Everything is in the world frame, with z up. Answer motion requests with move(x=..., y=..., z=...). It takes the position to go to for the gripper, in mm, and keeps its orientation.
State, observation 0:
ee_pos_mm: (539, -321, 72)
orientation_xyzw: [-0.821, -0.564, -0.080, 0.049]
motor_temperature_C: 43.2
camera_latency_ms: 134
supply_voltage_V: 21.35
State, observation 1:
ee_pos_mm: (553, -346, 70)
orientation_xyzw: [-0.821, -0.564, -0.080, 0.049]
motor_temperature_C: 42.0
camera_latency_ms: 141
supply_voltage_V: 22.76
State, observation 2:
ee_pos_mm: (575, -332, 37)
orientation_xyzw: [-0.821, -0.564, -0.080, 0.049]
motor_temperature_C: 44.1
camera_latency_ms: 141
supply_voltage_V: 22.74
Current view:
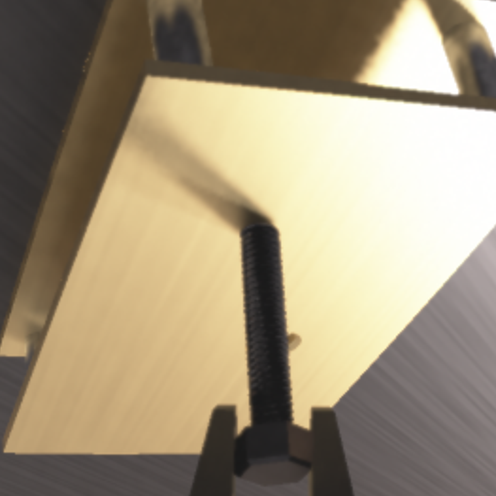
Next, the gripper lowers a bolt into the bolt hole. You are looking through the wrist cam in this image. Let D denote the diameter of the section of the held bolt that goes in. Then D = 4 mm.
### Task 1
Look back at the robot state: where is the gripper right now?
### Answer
(575, -332, 37)
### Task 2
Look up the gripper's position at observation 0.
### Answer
(539, -321, 72)
